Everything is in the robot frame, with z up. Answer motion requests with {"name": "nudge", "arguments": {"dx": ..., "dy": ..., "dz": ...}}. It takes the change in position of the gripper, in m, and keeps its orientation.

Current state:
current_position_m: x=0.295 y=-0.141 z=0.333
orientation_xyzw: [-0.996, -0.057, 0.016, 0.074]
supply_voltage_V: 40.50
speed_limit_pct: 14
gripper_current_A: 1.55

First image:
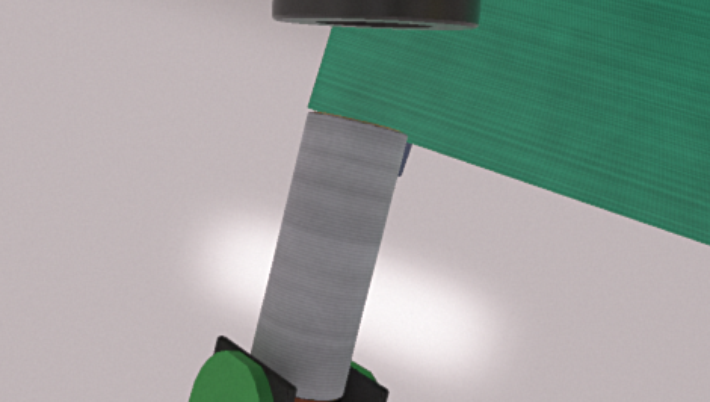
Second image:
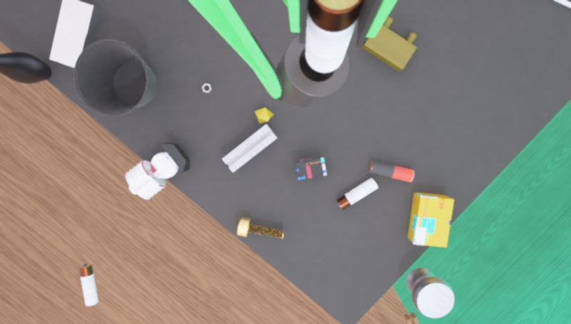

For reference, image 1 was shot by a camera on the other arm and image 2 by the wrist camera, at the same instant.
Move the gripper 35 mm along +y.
{"name": "nudge", "arguments": {"dx": 0.000, "dy": 0.035, "dz": 0.000}}
